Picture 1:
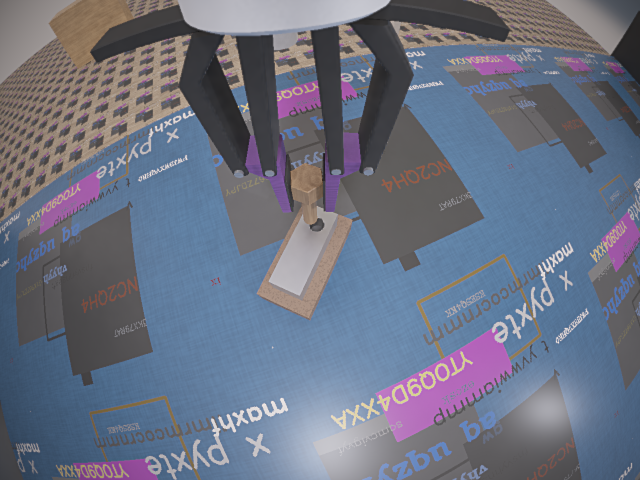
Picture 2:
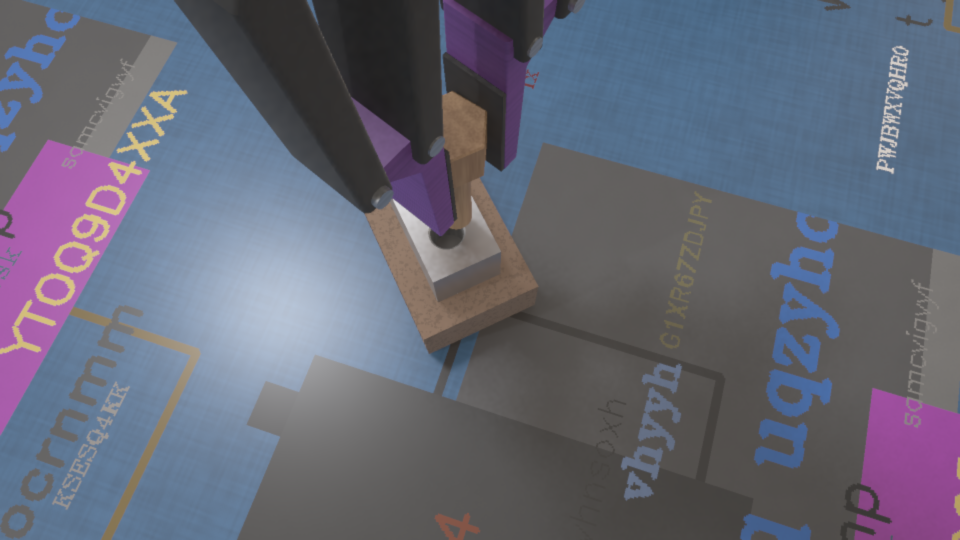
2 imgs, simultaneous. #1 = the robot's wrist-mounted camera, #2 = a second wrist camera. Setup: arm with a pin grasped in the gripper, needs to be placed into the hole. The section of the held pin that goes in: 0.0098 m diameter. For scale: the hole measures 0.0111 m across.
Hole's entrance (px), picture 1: (316, 224)
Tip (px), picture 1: (310, 218)
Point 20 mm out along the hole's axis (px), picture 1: (315, 212)
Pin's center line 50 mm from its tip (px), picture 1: (306, 178)
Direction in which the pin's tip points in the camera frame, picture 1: [0.02, 0.38, 0.93]
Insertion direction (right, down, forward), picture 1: [0.02, 0.36, 0.93]
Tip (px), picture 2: (456, 214)
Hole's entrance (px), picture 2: (446, 232)
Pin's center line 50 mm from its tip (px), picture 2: (448, 129)
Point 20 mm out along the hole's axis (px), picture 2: (442, 204)
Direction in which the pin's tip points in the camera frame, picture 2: [0.00, 0.34, 0.94]
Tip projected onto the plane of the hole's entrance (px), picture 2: (457, 225)
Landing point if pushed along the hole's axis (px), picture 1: (310, 222)
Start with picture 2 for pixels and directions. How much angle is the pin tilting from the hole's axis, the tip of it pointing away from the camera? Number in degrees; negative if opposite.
+1
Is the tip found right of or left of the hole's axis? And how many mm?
Right, 3.8 mm
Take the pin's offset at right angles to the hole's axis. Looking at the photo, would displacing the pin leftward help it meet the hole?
Yes
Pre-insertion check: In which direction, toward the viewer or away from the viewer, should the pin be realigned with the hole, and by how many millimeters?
Toward the viewer, 1.9 mm
